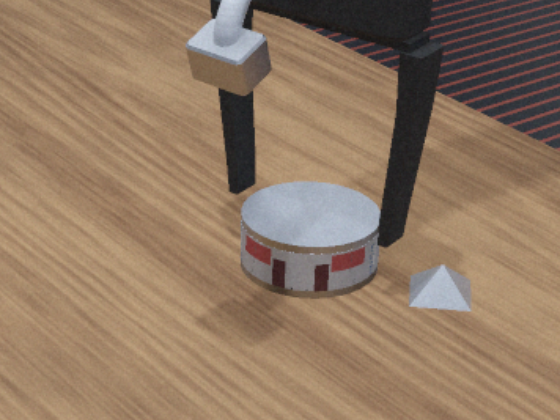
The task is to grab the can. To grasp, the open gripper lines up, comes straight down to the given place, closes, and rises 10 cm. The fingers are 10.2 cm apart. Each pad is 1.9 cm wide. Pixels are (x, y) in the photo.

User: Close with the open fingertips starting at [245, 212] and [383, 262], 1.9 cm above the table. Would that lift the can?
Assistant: Yes
